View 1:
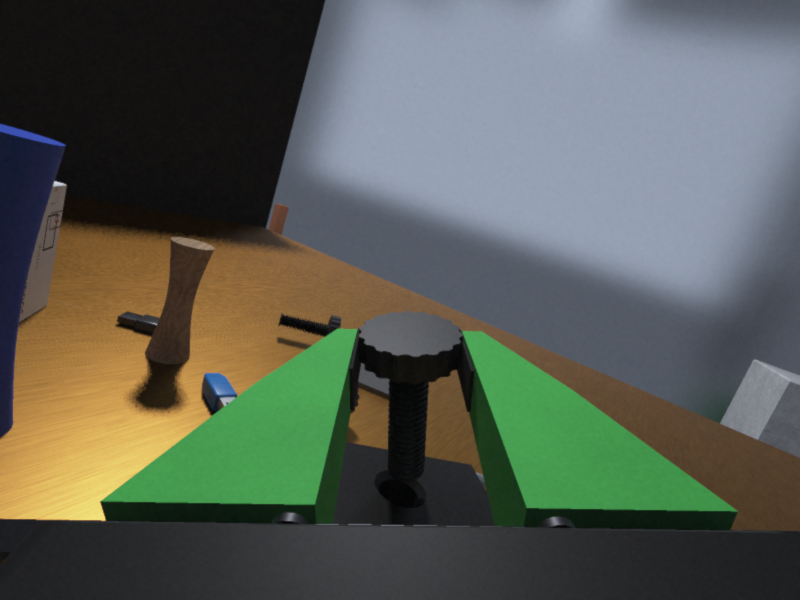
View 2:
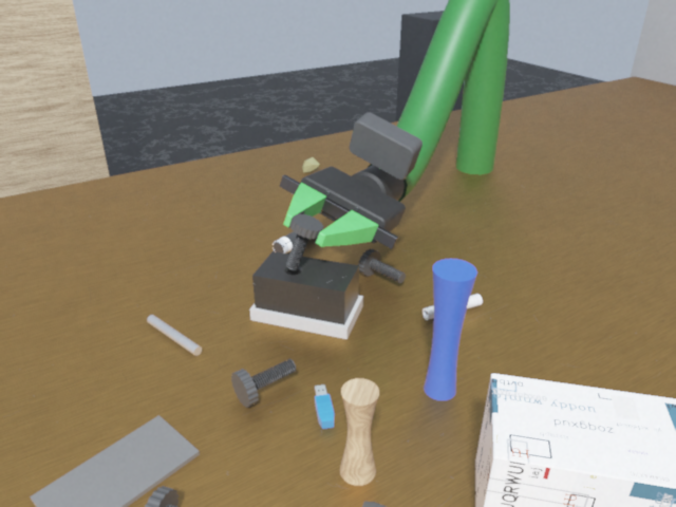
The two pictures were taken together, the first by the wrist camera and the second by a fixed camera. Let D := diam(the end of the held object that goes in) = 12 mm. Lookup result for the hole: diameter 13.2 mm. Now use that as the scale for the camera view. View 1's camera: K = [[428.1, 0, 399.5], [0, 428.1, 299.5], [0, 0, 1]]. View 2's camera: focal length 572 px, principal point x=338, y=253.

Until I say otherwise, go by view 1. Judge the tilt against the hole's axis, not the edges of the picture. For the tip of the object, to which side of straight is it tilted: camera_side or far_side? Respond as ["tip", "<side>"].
["tip", "far_side"]
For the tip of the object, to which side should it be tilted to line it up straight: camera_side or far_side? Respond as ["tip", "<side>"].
["tip", "camera_side"]
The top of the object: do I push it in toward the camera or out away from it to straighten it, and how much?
Out away from the camera, 13 degrees
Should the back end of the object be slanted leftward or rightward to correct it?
It should be slanted rightward.
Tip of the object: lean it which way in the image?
Left
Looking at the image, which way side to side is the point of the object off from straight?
Right
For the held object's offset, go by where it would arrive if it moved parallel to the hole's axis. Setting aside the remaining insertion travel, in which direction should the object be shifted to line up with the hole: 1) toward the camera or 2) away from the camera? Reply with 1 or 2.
1
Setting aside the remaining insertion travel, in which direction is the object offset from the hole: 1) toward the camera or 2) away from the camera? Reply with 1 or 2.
2
